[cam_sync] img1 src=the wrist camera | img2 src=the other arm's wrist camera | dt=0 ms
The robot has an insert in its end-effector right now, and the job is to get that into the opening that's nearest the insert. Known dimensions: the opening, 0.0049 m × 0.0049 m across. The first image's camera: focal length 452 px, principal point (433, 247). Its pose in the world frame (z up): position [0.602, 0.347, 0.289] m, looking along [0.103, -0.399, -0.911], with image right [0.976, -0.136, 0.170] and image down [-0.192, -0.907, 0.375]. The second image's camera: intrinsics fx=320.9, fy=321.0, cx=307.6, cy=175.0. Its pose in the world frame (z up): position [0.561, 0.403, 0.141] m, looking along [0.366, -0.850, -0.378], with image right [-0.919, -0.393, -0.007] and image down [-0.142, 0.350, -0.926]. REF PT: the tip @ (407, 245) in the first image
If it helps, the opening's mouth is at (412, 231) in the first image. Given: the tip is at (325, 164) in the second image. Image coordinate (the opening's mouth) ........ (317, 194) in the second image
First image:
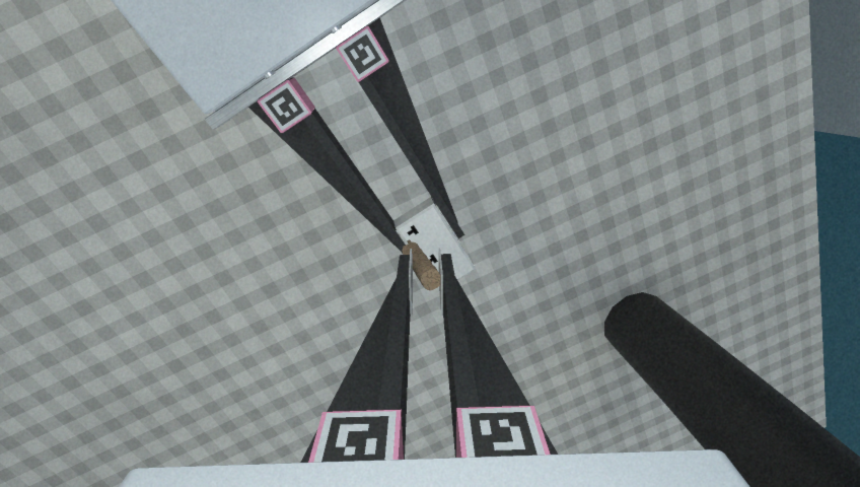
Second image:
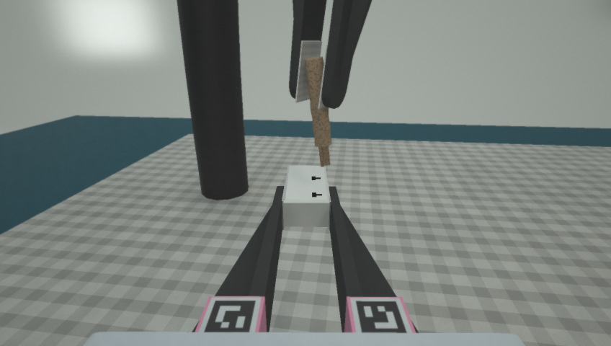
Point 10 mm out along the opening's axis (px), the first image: (413, 237)
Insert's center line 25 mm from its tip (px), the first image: (417, 260)
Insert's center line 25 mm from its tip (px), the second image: (320, 116)
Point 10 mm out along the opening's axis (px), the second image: (317, 177)
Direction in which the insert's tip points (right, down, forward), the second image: [0.12, 0.89, 0.43]
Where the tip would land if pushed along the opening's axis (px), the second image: (324, 195)
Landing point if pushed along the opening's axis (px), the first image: (405, 234)
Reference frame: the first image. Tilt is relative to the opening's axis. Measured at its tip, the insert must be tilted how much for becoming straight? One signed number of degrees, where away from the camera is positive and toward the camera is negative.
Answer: -2°
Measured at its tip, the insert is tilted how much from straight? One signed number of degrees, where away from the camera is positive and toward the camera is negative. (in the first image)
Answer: +2°
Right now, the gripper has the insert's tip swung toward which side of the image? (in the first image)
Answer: Left
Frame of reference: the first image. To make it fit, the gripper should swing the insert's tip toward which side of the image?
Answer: Right
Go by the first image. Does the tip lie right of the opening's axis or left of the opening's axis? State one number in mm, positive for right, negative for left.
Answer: -3.9
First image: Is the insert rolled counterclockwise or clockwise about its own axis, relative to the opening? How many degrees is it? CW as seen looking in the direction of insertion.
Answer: Unclear from this view: probably between 14 degrees clockwise and 15 degrees counterclockwise. A closer look or another angle would help.
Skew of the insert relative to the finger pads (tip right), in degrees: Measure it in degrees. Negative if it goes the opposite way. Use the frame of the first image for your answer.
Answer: -12
